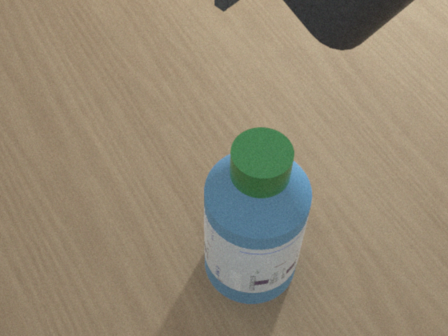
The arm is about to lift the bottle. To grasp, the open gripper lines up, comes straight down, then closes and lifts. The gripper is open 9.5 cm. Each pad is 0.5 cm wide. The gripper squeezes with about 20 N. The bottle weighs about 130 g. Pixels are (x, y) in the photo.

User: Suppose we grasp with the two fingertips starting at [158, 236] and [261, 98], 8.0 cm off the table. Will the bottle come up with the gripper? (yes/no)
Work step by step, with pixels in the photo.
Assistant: Way in: clear.
Between the pads: nothing. They close 0.2 cm to the side of it.
Answer: no
